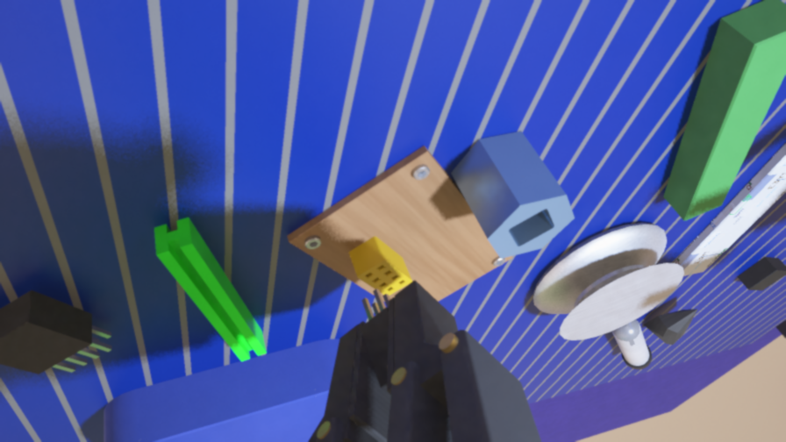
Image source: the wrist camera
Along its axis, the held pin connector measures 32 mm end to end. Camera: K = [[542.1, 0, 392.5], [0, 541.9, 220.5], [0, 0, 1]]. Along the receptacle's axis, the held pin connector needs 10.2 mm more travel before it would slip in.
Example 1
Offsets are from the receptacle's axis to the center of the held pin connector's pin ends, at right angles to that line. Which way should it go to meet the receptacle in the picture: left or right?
Right
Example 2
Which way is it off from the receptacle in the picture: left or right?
Left
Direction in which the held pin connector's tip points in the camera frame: [-0.31, -0.69, 0.66]
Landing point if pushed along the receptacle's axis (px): (375, 277)
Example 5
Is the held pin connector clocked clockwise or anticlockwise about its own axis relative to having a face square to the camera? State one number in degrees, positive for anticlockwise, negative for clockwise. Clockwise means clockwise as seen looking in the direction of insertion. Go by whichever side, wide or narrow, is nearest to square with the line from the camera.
28
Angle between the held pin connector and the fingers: 28°
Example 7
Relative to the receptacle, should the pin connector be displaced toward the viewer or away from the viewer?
Away from the viewer
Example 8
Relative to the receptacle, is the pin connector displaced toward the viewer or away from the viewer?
Toward the viewer
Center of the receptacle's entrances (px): (385, 279)
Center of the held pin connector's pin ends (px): (384, 301)
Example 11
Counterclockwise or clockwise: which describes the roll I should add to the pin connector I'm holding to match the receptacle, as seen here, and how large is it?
Clockwise, 8°.
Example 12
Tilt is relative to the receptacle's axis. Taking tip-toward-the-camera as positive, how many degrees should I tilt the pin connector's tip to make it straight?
5 degrees
